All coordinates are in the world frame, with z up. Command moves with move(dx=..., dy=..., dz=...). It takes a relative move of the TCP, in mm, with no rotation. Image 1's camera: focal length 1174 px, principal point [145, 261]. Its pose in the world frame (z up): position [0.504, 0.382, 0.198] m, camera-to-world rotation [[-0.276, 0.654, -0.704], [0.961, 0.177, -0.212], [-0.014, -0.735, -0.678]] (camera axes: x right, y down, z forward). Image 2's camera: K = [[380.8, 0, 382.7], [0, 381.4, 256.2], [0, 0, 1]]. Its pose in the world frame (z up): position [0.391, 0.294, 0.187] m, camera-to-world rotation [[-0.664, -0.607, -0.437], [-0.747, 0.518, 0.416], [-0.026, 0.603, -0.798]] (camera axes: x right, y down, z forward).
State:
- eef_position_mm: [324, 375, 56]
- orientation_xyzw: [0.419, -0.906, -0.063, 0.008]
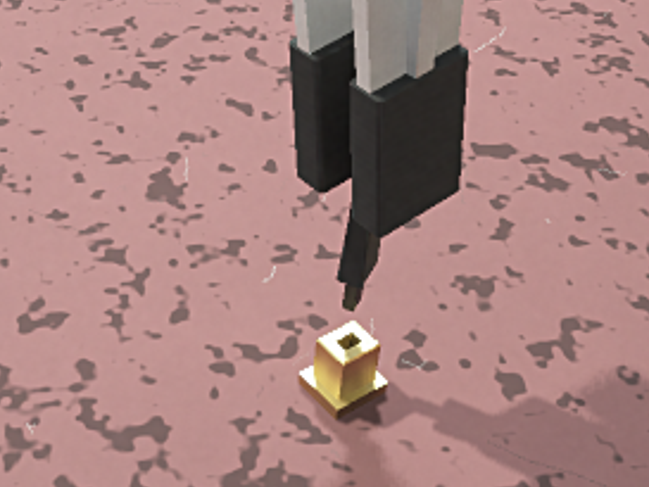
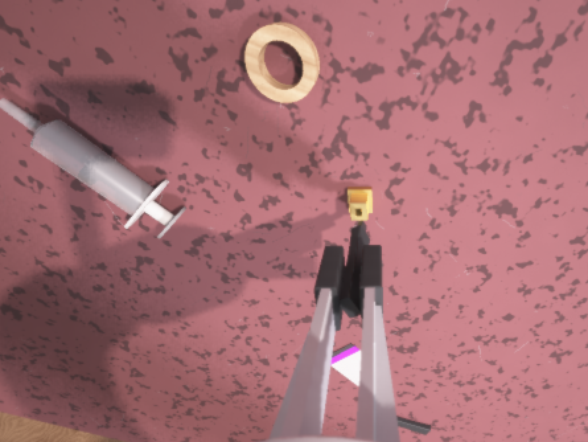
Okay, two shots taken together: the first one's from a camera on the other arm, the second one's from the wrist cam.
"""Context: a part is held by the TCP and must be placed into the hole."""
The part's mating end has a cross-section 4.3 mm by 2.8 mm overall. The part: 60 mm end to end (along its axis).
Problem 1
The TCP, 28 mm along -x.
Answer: move(dx=-28, dy=0, dz=0)
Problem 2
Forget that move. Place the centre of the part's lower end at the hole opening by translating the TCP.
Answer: move(dx=3, dy=1, dz=-7)
